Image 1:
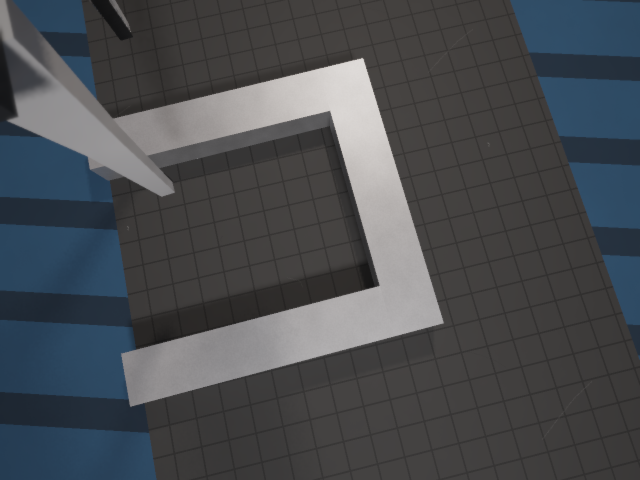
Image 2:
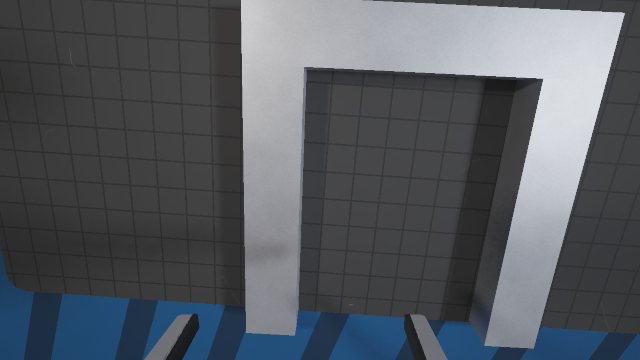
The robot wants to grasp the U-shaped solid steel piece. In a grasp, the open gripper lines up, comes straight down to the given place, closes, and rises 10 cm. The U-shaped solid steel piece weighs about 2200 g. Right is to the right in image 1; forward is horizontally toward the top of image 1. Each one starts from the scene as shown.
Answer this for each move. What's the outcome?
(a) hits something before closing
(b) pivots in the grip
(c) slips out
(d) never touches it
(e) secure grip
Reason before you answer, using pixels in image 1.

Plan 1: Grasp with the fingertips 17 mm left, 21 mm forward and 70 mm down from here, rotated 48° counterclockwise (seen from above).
Open fingertips: (117, 108) and (220, 153)
Their height above the table: 9 mm
Way in: clear.
The fingers overlap it by 12 mm from their tips.
They meet a corner or a slope.
That's too steep for friction to hold.
Answer: c

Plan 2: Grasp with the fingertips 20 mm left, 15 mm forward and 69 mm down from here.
Open fingertips: (148, 87) and (177, 193)
Their height above the table: 10 mm
Way in: clear.
The fingers overlap it by 11 mm from their tips.
Width at the pads: 28 mm
Once gripped, the pads press on it head-on.
Weight: about 2200 g
Center of mass: (285, 216), 93 mm horizontally from the middle of where it's gripped
That's more twist than the pads can resist.
Answer: b
